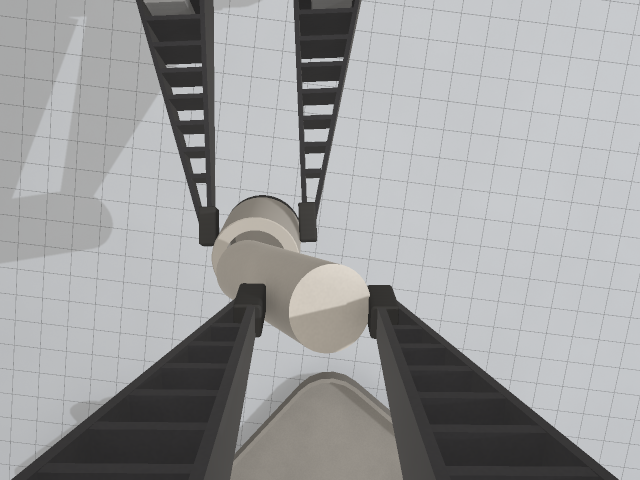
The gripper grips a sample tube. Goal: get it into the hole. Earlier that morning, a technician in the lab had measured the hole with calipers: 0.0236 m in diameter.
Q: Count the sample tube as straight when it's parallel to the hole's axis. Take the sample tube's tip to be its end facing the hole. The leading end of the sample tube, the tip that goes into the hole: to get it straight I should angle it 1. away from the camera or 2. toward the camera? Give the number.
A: 2
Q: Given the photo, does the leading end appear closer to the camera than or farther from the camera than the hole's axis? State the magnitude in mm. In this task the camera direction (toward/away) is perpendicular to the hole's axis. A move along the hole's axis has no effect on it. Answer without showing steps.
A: 0 mm
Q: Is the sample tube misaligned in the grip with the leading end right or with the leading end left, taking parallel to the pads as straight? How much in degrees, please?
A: left, 23°
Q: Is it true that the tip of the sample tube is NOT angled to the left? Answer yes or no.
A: no
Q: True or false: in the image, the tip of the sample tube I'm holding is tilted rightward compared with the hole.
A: False
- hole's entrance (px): (255, 260)
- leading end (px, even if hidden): (246, 271)
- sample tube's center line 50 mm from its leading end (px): (298, 294)
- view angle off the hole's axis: 20°
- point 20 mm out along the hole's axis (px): (250, 278)
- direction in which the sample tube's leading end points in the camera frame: [-0.41, -0.08, 0.91]
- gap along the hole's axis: 15 mm
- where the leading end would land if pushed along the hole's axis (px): (250, 257)
